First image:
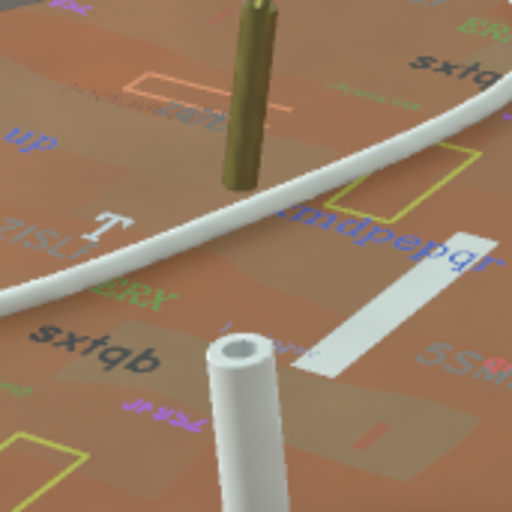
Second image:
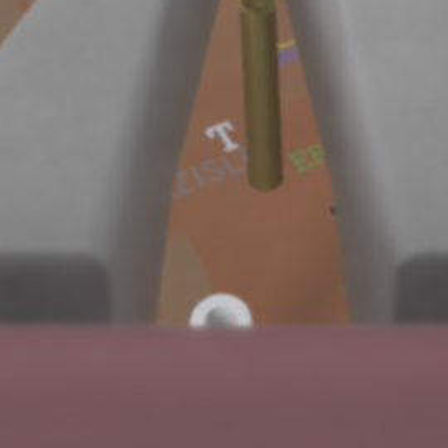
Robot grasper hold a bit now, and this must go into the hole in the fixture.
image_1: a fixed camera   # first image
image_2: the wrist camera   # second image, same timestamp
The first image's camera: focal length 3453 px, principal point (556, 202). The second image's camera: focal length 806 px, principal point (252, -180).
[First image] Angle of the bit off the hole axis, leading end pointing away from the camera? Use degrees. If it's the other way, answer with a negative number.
-8

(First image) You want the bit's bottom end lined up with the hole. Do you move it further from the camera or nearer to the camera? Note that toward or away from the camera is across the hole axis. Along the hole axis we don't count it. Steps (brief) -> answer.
The first image: leading end at (239, 187), hole at (240, 349)
The second image: leading end at (265, 183), hole at (221, 321)
Let g be the gap along the axis, d the offset away from the first image's camera, and s the offset to the right in the first image
s ≈ 3.0 mm
In the first image it looks 31.0 mm out along the axis: 0.86 g + 0.51 d = 31.0
In the second image it looks 9.3 mm across the axis (right is positive): -0.89 d + 0.45 s = 9.3
Solving: g = 41.3 mm, d = -8.9 mm
Answer: Further

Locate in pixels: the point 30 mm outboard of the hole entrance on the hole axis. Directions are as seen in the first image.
(226, 218)

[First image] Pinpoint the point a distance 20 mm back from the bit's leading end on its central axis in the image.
(250, 88)

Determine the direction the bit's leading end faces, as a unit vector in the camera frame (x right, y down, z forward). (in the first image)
[-0.14, 0.93, 0.33]

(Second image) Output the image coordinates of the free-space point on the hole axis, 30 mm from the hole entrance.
(219, 221)

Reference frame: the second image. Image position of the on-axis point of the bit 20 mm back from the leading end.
(261, 88)

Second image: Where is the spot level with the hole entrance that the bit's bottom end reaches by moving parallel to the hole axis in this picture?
(264, 325)

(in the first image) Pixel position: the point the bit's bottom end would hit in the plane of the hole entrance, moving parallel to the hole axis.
(257, 370)

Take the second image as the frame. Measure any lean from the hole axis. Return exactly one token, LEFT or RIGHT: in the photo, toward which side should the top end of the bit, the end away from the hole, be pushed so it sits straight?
RIGHT
